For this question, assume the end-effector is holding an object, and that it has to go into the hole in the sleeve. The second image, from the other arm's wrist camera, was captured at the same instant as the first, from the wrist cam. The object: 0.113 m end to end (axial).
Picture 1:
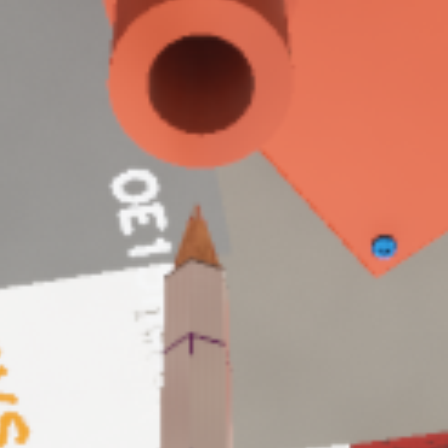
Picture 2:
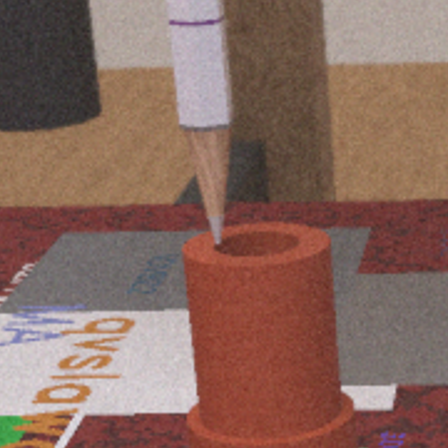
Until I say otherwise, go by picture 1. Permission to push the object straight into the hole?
No. Shift the object 13.9 mm closer to the camera. Then push it straight in.
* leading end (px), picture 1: (196, 207)
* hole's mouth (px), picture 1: (200, 85)
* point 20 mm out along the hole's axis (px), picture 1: (201, 171)
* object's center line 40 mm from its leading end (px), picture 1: (196, 414)
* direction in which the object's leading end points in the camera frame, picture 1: [0.00, -0.69, 0.72]
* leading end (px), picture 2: (218, 242)
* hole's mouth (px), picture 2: (256, 243)
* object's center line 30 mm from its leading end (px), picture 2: (198, 29)
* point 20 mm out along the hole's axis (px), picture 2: (245, 111)
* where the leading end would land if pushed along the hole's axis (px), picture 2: (221, 272)
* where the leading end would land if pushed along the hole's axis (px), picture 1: (196, 189)
